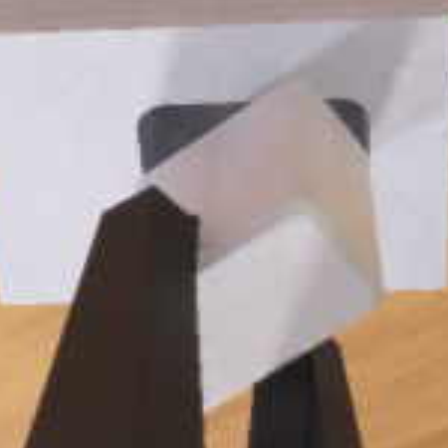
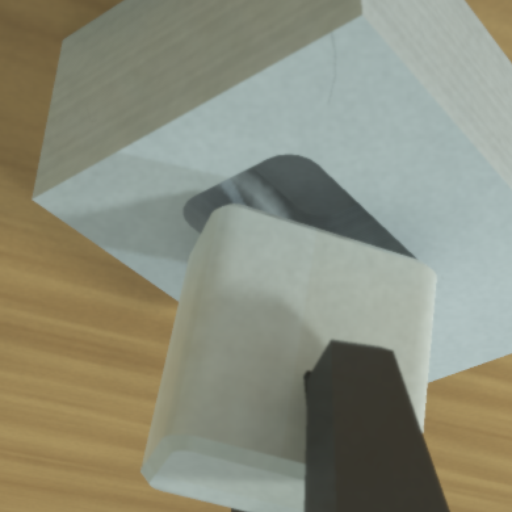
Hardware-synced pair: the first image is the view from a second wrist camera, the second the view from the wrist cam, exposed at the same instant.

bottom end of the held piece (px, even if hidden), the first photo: [251, 172]
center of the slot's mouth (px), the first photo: [255, 158]
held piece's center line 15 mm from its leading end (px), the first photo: [245, 271]
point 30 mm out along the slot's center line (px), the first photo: [249, 440]
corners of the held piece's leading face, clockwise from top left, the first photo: [139, 185], [298, 78], [363, 158], [206, 259]
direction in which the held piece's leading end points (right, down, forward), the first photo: [-0.01, -0.38, 0.92]
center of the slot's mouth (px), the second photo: [307, 243]
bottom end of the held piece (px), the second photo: [312, 260]
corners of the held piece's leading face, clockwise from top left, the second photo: [228, 200], [432, 264], [385, 313], [197, 257]
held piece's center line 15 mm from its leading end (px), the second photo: [285, 426]
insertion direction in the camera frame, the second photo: [-0.01, -0.81, 0.58]
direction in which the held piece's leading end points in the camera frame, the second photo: [0.13, -0.86, 0.50]
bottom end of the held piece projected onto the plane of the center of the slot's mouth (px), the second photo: [311, 245]
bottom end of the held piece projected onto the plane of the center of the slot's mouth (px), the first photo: [251, 160]
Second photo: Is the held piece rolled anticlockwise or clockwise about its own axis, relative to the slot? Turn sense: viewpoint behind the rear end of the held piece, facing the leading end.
anticlockwise
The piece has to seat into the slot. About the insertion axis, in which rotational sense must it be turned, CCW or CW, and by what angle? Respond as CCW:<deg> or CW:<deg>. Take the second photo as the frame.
CW:34
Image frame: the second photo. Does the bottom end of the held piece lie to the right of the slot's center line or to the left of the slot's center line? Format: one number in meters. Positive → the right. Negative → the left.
+0.0004
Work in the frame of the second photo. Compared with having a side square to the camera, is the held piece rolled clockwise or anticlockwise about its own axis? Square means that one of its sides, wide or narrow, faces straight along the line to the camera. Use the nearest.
clockwise
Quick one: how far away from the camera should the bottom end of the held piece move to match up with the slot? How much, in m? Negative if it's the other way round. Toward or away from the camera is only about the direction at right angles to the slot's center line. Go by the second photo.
-0.0002
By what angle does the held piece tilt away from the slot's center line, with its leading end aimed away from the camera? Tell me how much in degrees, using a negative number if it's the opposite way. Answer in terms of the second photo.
-6
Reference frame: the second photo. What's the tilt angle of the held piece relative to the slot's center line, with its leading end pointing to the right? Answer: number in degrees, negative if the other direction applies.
+8
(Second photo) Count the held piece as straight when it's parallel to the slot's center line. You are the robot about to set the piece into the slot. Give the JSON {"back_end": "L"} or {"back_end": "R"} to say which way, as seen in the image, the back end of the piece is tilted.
{"back_end": "L"}
